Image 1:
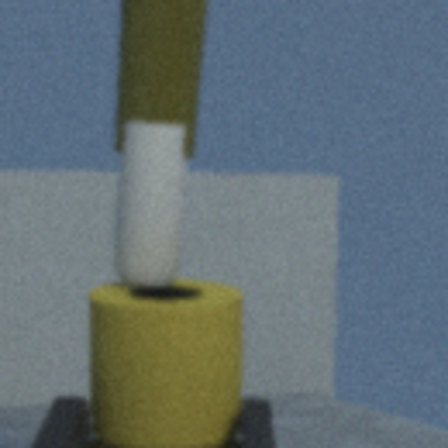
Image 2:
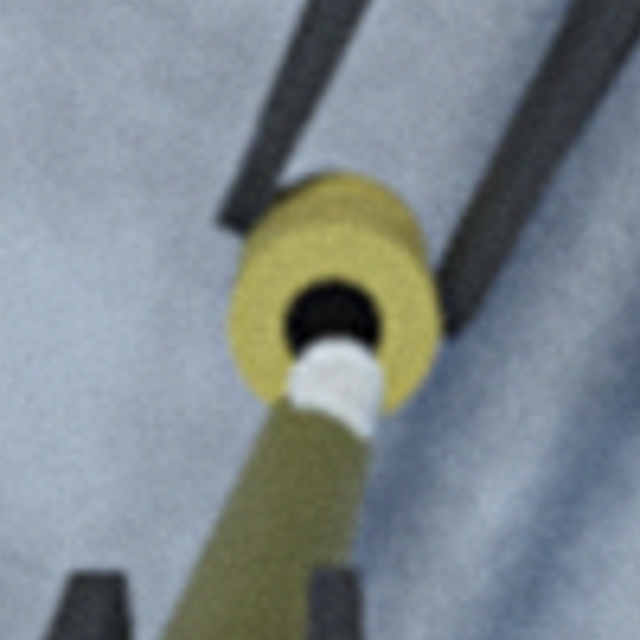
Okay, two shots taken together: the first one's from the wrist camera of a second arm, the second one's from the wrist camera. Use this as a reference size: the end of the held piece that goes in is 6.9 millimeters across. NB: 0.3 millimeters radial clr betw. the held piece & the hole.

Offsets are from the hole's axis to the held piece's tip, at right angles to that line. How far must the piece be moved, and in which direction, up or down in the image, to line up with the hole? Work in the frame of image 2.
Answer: 3.9 mm up
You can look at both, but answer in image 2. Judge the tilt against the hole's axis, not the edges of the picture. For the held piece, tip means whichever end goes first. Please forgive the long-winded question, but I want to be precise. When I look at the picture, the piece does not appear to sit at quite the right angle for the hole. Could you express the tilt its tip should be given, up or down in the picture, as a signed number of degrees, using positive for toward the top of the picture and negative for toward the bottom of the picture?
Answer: -3°
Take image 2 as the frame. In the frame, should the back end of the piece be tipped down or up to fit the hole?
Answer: up
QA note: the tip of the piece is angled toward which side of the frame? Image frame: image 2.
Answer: Right
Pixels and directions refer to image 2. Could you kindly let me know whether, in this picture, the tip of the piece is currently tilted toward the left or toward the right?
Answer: The tip is tilted toward the right.
